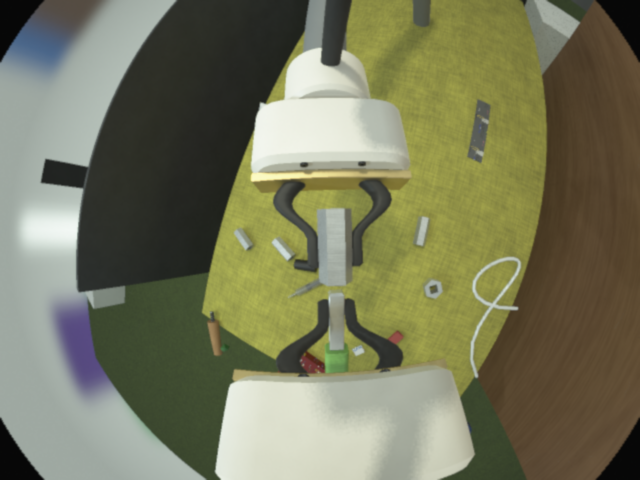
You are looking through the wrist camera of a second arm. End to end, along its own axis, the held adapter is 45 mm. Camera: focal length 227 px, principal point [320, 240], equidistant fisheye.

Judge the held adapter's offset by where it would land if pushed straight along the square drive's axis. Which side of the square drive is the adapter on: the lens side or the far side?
the far side
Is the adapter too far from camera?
Yes
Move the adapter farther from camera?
No
